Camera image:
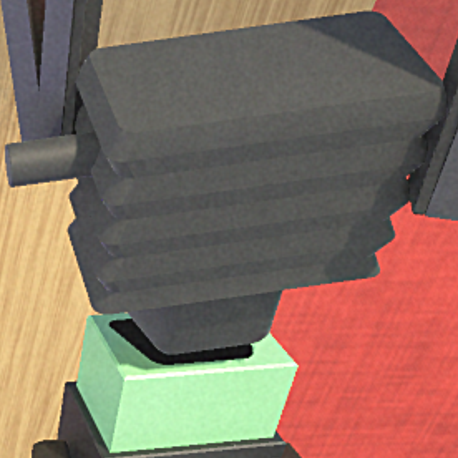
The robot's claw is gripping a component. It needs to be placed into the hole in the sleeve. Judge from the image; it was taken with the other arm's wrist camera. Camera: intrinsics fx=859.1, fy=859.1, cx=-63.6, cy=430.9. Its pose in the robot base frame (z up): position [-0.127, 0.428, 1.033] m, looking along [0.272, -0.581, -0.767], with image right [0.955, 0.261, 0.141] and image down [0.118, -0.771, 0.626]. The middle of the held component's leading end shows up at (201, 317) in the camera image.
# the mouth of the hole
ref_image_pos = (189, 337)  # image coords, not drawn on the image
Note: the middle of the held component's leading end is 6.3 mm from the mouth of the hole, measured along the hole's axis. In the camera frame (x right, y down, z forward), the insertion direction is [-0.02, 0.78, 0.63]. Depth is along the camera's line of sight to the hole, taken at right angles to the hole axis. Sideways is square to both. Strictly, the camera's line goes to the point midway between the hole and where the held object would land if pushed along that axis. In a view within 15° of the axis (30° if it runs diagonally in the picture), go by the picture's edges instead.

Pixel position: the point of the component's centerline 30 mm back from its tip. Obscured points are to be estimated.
(244, 129)
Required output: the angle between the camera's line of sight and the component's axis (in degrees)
46°
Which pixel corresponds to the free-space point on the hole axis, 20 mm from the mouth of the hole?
(219, 212)
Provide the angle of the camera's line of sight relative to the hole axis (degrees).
59°
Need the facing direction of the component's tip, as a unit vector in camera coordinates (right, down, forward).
[0.08, 0.61, 0.79]
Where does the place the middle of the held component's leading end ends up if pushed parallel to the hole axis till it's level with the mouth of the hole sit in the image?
(192, 355)
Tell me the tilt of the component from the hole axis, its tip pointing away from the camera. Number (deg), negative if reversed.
15
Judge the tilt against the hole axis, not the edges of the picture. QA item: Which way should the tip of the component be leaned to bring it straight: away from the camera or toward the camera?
The tip should be leaned 15° toward the camera.
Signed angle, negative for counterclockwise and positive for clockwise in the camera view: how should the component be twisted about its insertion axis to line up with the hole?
-4°
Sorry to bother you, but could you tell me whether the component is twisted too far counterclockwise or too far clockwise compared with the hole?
Clockwise
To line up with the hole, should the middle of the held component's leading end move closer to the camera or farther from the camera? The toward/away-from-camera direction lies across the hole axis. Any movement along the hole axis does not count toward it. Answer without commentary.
farther
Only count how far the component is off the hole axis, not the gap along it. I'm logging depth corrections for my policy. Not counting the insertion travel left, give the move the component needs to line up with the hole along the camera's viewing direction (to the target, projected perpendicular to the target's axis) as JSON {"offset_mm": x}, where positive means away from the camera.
{"offset_mm": 5}
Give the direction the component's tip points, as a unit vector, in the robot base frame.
[0.37, -0.91, -0.22]
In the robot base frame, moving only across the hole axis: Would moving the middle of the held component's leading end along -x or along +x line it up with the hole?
+x
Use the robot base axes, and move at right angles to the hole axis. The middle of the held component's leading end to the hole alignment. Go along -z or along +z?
-z
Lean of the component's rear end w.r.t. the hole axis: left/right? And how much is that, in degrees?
left, 1°
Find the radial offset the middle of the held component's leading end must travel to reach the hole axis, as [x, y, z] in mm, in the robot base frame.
[1.3, 0.3, -4.5]
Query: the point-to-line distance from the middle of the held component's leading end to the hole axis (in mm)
5 mm
